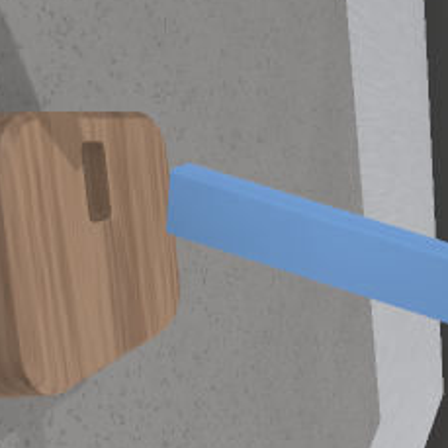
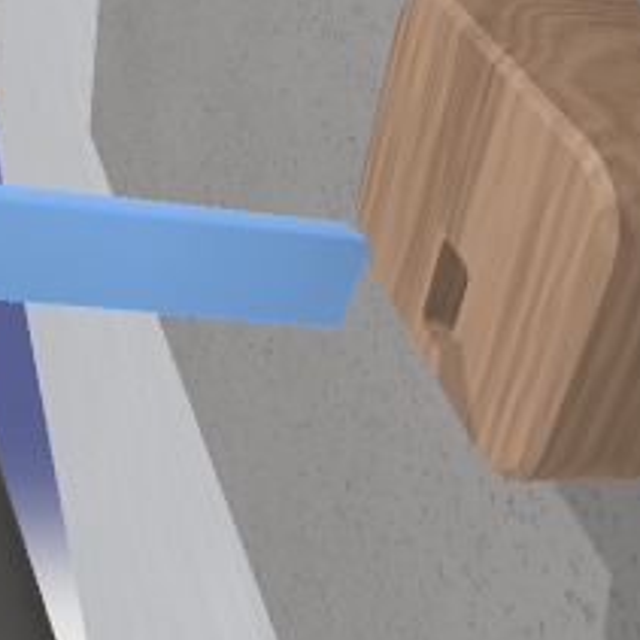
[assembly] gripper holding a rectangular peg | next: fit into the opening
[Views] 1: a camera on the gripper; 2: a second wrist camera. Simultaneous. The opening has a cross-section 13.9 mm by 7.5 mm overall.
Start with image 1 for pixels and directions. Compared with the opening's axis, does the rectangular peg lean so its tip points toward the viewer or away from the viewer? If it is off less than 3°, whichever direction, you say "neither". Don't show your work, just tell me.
away
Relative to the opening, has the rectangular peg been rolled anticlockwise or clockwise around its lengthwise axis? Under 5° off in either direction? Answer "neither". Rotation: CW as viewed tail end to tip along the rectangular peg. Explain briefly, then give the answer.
Across its tip, its midline runs from [176, 229] to [181, 165]
Matched to the opening, that would run from [172, 231] to [185, 164]
So it's rolled about 12° anticlockwise
Final answer: anticlockwise
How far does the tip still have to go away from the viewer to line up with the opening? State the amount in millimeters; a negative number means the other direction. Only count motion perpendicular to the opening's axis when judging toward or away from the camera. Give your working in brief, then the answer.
Image 1: tip at [179, 198], opening at [96, 181]
Image 2: tip at [339, 274], opening at [444, 297]
Let g be the gap along the axis, d the offset away from image 1's camera, and s the offset downward in image 1
s ≈ 3.4 mm
In image 1 it looks 12.3 mm out along the axis: 0.88 g + 0.47 d - 0.01 s = 12.3
In image 2 it looks -3.1 mm across the axis (down is positive): -0.72 d - 0.69 s = -3.1
Solving: g = 13.5 mm, d = 1.0 mm
Final answer: -1.0
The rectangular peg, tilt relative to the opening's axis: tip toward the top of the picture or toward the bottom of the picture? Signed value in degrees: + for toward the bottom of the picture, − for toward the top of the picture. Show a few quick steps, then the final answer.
Tip at [179, 198]
30 mm back along its center line: [336, 247]
If it were straight, that would be at [352, 191]
The difference has a component of 54.0 px toward the bottom of the picture
At about 5.79 px/mm, that's 54.0 / 5.79 = 9.3 mm
Its tail end leans asin(9.3 / 30) = 18° that way, so its tip points toward the top of the picture
Final answer: -18
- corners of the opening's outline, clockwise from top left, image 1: [80, 141], [103, 140], [112, 218], [89, 224]
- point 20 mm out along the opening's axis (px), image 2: [283, 301]
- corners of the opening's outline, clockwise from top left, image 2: [444, 234], [470, 273], [444, 360], [420, 319]
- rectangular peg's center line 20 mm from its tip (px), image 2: [200, 261]
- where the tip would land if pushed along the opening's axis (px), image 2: [448, 271]
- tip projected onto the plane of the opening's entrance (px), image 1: [101, 201]
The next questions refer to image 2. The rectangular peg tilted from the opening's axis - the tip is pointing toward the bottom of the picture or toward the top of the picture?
down
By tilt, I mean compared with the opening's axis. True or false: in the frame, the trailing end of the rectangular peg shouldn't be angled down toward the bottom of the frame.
False
